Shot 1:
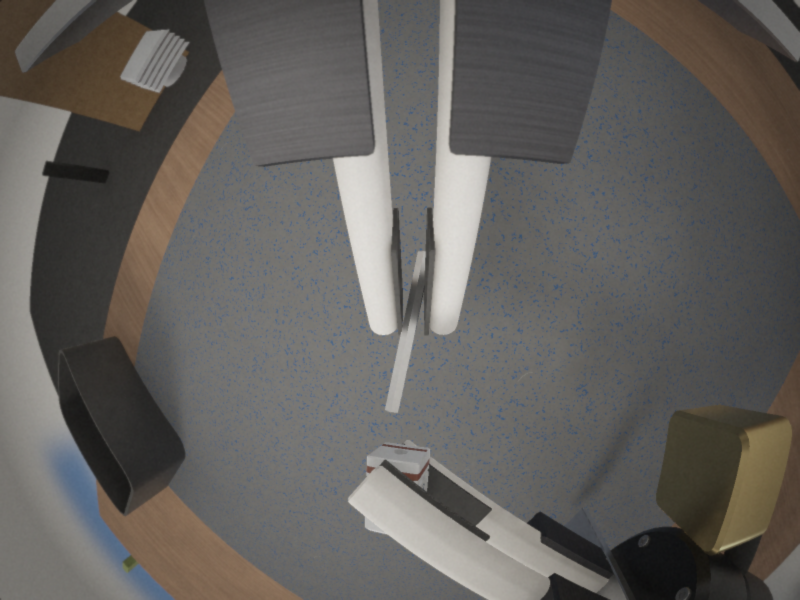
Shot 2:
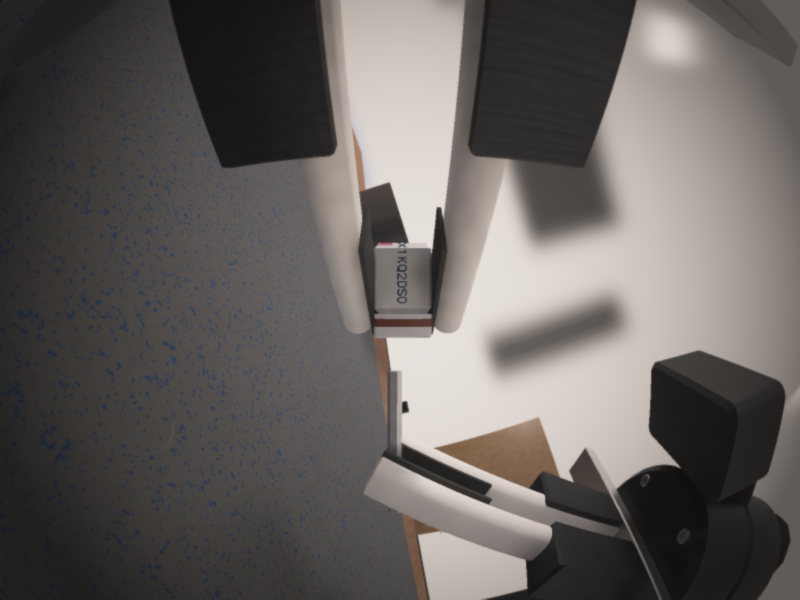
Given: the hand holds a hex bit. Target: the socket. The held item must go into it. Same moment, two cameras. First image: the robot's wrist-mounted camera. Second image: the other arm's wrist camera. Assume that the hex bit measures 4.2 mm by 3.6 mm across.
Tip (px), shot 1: x=391, y=411
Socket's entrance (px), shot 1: x=400, y=451
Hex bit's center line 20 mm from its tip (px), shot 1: x=406, y=340
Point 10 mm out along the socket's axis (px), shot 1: x=402, y=416
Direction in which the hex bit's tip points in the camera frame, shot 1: [-0.20, 0.97, -0.12]
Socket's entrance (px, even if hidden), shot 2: x=402, y=335
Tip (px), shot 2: x=394, y=370
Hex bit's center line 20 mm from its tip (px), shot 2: x=394, y=438
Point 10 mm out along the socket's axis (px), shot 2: x=402, y=371
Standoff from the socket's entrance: 11 mm
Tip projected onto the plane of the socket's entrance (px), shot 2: x=394, y=333
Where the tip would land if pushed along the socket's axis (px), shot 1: x=389, y=447

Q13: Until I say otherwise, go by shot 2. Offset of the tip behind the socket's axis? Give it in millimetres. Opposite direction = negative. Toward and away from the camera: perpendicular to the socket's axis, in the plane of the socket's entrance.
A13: 4

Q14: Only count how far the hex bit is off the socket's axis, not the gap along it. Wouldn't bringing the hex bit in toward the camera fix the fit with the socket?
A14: Yes

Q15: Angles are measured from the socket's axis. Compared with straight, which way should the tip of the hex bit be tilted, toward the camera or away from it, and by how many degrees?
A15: Toward the camera, 9°

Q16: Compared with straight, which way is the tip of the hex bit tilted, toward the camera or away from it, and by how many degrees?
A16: Away from the camera, 9°

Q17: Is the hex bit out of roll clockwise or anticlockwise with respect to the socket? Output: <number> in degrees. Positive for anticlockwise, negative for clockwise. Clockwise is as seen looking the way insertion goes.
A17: 9

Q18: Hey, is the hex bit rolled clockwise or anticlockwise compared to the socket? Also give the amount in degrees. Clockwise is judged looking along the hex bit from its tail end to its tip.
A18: Anticlockwise, 9°

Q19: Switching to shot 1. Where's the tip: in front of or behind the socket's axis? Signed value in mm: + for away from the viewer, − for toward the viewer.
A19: 3

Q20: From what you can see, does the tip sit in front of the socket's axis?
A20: No
